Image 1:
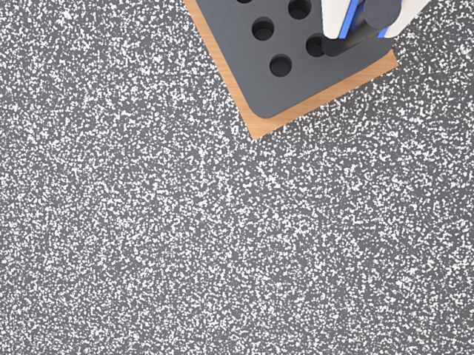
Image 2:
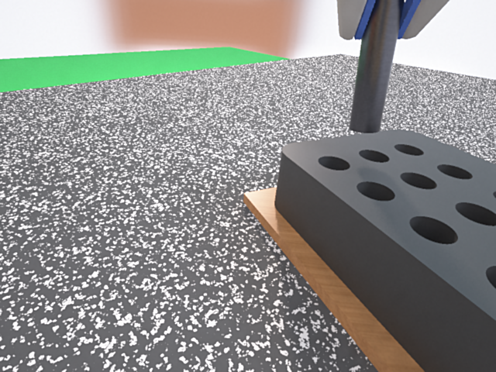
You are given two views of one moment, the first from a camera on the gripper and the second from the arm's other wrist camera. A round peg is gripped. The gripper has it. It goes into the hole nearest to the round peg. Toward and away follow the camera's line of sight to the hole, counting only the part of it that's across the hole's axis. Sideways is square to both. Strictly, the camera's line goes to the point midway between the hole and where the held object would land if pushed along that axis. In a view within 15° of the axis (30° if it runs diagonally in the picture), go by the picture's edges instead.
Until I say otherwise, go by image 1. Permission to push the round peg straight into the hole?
No. Swing the round peg's tail end 5 deg to the left and 4 deg toward the top of the picture, pivoting on its tip. Shift the round peg 4.8 mm to the left and 2.0 mm toward the top of the picture. Then push it straight in.
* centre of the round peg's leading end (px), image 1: (333,44)
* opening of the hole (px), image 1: (317,45)
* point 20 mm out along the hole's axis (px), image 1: (326,28)
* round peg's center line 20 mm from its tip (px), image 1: (352,30)
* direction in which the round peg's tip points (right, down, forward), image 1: [0.03, -0.23, 0.97]
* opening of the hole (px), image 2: (373,155)
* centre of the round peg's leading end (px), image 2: (364,128)
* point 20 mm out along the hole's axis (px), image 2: (394,93)
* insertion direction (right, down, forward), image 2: [-0.07, 0.85, 0.52]
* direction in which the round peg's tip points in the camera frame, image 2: [0.01, 0.89, 0.46]
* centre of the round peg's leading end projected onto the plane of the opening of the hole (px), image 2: (357,152)
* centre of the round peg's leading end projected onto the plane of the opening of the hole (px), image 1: (329,49)
